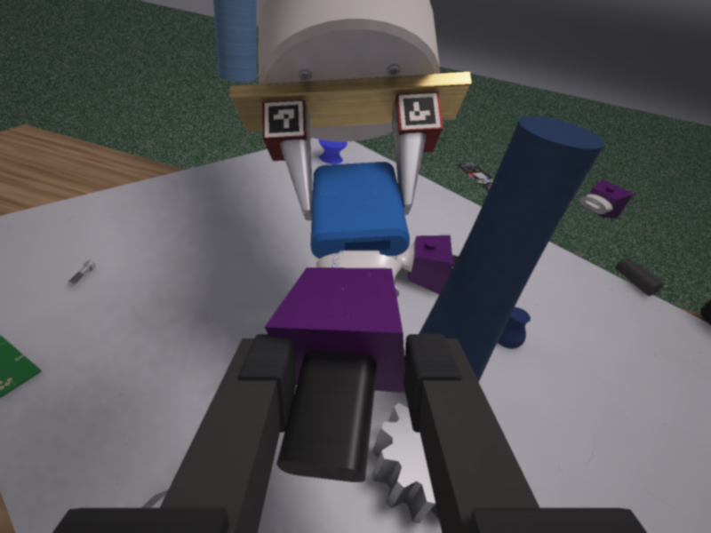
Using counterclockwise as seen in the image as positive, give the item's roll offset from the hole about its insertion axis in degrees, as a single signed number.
5
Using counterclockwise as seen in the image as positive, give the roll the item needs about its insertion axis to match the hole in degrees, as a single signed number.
-5
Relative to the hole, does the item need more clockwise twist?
Yes.
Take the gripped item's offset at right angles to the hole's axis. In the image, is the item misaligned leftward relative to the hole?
Yes
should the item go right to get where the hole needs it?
yes
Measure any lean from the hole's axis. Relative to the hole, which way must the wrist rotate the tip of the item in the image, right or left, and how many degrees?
Left, 11 degrees
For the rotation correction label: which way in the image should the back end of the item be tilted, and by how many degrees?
Right, 11°
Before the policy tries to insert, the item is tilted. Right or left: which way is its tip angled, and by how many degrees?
Right, 11 degrees
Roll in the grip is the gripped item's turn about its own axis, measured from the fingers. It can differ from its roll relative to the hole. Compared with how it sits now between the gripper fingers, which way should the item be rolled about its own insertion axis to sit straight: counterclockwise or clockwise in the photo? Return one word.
clockwise
